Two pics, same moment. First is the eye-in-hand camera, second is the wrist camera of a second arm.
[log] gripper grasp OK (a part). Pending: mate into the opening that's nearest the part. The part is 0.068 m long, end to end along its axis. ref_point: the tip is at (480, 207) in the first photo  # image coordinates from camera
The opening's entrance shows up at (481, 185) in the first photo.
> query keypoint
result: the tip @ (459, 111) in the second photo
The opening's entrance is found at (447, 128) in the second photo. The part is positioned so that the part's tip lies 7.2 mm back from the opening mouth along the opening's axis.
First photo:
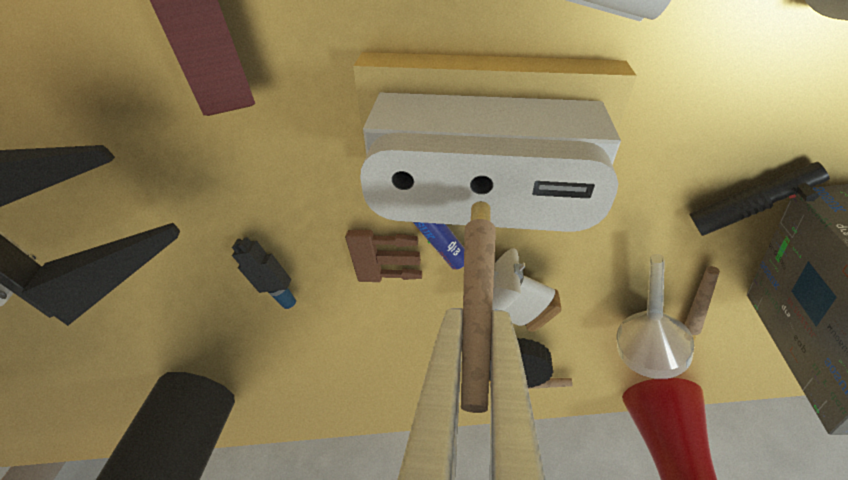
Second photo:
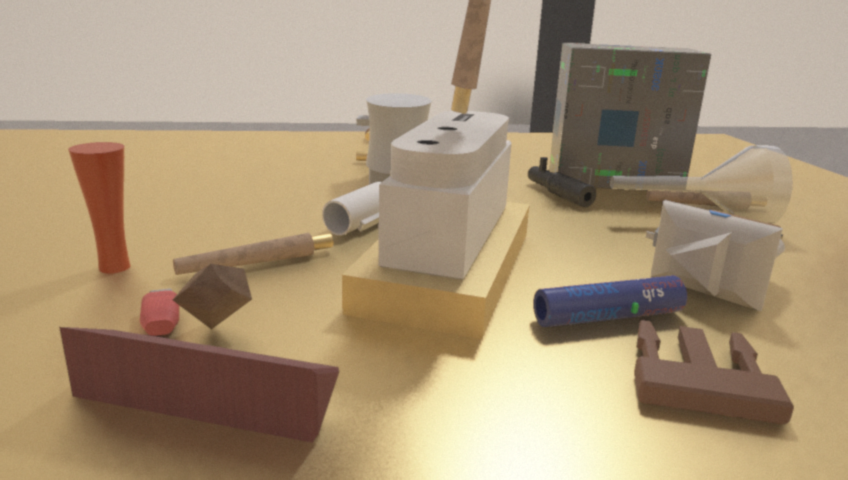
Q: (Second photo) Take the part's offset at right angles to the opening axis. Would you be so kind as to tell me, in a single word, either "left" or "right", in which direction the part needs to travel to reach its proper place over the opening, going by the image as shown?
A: left
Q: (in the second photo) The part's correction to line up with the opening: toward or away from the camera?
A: Away
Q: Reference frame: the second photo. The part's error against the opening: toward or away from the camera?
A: Toward
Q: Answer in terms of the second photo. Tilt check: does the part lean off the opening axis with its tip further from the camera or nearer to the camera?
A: further
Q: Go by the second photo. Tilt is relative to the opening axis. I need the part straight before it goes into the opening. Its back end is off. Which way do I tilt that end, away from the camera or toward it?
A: Away from the camera.
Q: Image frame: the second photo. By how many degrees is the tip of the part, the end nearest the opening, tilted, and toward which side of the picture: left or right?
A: 7° to the left
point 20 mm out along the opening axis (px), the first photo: (480, 221)
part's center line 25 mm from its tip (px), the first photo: (478, 266)
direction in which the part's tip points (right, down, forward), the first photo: [0.10, -0.78, 0.62]
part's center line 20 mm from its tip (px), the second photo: (468, 59)
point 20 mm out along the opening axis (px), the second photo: (450, 77)
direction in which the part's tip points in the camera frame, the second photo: [-0.16, 0.91, 0.39]
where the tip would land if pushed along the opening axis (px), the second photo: (458, 129)
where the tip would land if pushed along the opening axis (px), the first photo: (481, 195)
